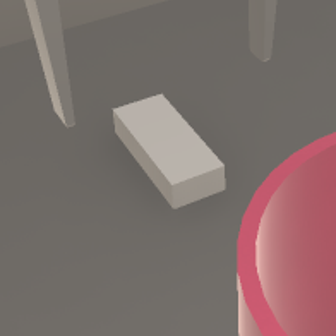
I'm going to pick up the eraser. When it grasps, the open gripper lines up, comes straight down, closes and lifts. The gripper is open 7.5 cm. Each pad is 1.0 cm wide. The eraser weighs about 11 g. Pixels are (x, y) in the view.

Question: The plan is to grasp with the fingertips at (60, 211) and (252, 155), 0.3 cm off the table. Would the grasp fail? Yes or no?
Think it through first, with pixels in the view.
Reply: Way in: clear.
The fingers overlap it by 0.9 cm from their tips.
Width at the pads: 2.1 cm
Once gripped, the pads press on it about 5° from head-on.
Weight: about 11 g
Center of mass: (167, 148), 1.5 cm horizontally from the middle of where it's gripped
The pads can hold that.
Answer: No
